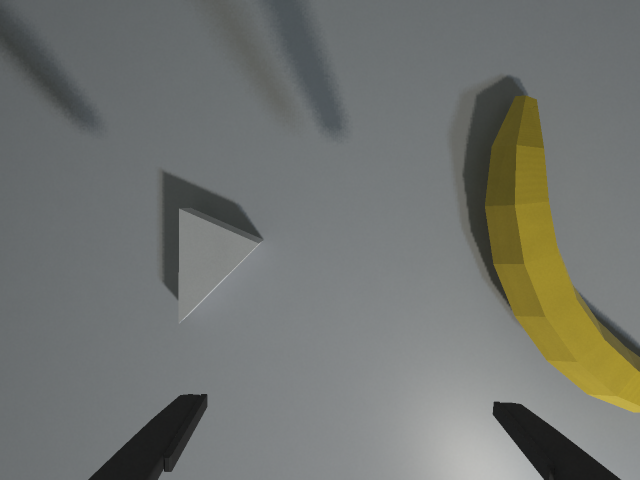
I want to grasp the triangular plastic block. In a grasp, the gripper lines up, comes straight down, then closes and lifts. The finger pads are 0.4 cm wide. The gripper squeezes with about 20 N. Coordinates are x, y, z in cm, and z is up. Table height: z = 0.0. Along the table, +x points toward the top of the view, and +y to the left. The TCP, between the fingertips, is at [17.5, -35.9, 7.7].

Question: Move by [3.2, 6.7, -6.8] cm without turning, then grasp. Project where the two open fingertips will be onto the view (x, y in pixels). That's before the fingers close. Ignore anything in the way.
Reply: [108, 258] and [289, 263]

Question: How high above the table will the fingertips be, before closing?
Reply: 0.9 cm

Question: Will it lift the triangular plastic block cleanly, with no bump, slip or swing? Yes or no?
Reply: Yes
